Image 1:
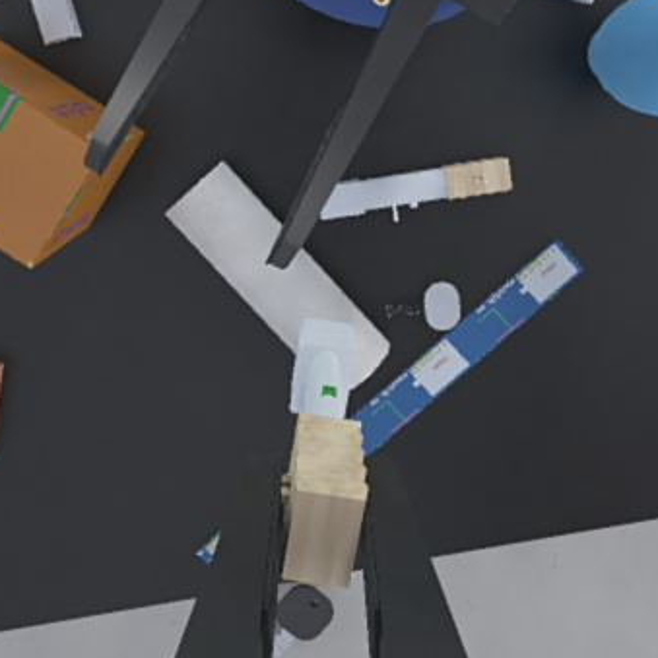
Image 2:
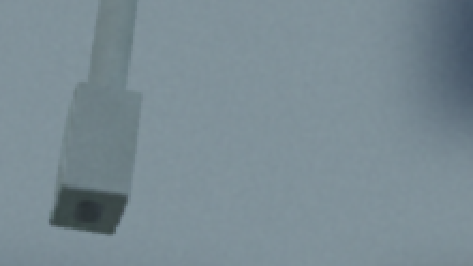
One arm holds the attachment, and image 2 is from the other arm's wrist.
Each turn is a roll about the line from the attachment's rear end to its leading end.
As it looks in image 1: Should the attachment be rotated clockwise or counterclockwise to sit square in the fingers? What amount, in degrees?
counterclockwise, 9.4°

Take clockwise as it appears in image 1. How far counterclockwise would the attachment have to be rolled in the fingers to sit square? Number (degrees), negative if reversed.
9.4
